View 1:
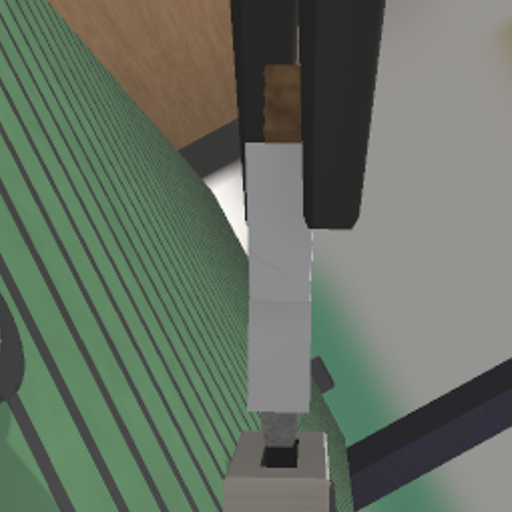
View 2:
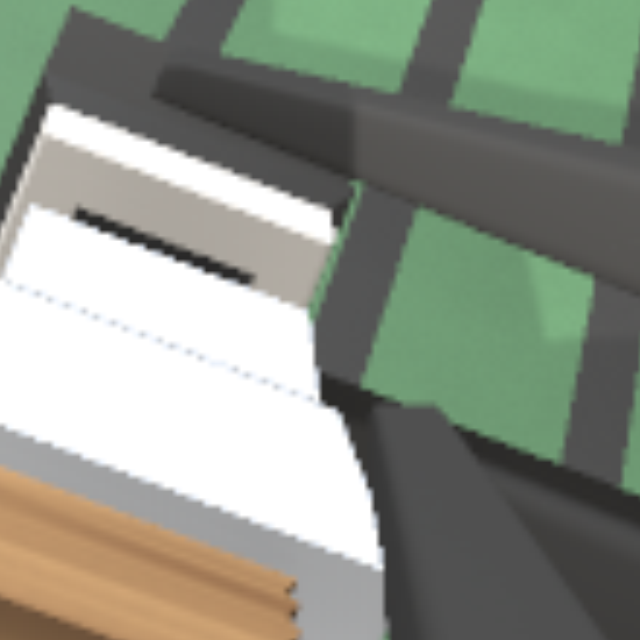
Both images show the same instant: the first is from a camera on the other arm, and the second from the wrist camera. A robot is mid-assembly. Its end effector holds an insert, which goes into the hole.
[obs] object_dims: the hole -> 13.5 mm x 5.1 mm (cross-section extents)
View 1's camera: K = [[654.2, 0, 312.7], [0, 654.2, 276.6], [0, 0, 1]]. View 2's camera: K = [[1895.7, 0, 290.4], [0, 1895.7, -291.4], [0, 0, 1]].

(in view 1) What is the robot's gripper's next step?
It's lined up and straight, so slide it straight in.
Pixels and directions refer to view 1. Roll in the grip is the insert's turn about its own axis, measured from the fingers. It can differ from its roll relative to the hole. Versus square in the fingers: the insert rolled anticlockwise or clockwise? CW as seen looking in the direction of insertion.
Clockwise
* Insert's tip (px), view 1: [281, 435]
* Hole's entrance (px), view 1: [280, 452]
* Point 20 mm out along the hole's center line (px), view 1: [282, 315]
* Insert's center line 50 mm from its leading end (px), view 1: [286, 88]
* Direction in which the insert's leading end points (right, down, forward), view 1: [-0.02, 1.00, 0.05]
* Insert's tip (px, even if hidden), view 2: [150, 284]
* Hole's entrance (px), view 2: [152, 274]
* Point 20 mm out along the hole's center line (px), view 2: [139, 385]
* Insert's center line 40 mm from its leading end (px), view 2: [118, 565]
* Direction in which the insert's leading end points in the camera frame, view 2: [-0.04, -0.03, 1.00]
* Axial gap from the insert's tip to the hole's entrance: 2 mm
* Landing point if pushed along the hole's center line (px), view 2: [152, 273]
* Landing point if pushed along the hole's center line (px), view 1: [281, 451]
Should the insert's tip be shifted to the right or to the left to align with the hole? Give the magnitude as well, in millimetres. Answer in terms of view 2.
0 mm
